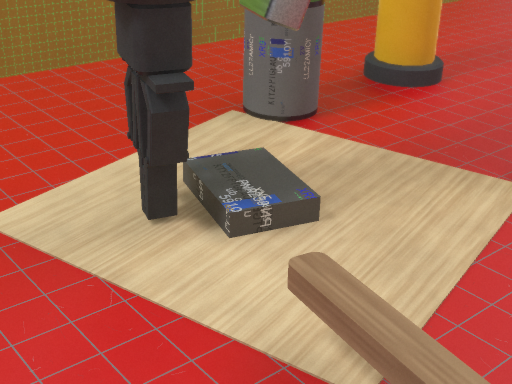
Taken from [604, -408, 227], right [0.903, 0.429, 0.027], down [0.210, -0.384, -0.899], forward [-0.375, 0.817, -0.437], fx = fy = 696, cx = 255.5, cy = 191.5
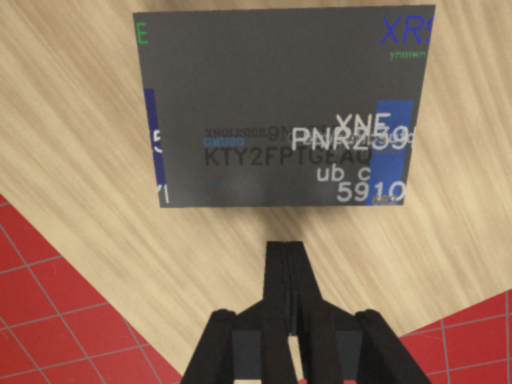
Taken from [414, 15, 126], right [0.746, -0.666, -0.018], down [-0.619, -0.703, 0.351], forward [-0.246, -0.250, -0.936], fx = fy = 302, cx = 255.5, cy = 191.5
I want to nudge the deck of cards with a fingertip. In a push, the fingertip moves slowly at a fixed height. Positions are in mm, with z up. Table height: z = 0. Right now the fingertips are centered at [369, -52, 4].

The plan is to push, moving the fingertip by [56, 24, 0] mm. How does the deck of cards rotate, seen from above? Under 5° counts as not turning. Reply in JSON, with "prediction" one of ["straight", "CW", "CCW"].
{"prediction": "CCW"}

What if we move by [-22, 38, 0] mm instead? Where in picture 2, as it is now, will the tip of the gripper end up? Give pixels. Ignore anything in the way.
[193, 233]
